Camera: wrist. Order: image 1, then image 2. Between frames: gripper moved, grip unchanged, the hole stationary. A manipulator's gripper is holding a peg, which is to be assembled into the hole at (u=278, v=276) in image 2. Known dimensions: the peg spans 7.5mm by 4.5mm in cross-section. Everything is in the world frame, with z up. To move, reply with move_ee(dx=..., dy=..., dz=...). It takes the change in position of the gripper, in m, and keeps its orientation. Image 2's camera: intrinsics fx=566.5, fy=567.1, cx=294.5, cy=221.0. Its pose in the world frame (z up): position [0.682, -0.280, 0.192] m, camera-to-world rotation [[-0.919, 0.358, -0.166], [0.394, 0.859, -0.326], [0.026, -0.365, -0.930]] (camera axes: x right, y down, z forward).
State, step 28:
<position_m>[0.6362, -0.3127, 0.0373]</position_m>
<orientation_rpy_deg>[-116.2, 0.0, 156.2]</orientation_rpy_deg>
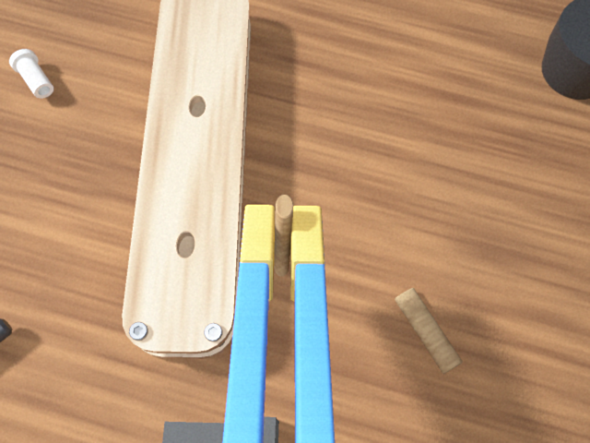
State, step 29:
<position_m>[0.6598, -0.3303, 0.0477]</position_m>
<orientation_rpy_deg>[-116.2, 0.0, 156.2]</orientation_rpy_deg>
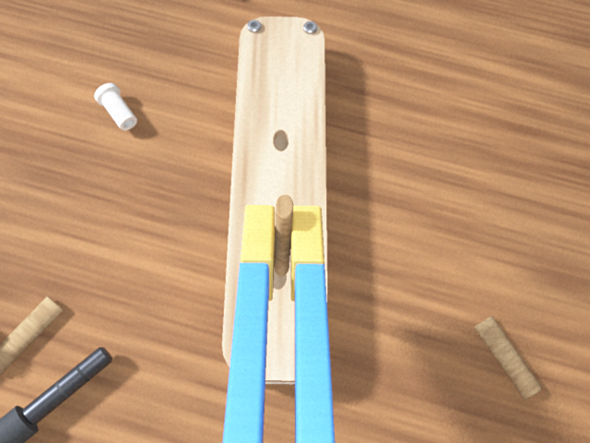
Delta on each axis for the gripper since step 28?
[0.0236, -0.0176, 0.0104]
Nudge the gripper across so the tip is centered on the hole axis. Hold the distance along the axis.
move_ee(dx=-0.0004, dy=-0.0032, dz=0.0000)
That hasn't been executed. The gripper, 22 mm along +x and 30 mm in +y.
move_ee(dx=0.0220, dy=0.0300, dz=0.0000)
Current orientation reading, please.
[-116.2, 0.0, 156.2]
